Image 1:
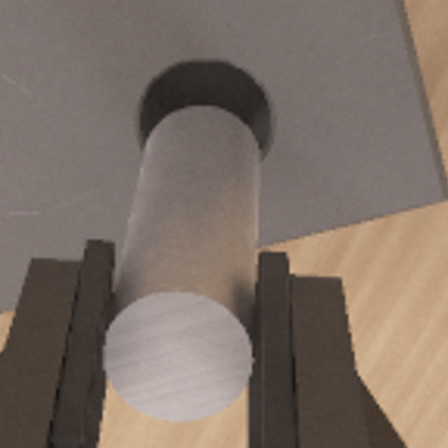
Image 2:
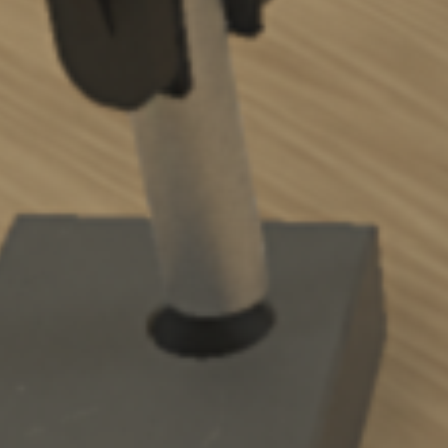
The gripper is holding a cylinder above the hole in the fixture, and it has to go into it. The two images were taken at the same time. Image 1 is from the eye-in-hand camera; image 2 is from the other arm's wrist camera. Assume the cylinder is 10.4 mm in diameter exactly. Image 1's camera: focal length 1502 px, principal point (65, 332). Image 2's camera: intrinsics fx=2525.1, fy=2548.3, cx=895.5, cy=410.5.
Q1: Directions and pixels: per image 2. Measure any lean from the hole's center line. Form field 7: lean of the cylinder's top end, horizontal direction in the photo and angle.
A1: Left, 2°

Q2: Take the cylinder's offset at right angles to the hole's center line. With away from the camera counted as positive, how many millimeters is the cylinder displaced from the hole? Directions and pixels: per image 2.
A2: -0.9 mm

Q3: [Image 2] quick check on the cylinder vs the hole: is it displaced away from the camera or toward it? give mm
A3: toward the camera, 0.9 mm

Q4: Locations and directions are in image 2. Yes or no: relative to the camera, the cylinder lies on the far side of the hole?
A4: No

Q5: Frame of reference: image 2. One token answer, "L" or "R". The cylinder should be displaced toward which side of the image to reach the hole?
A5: L
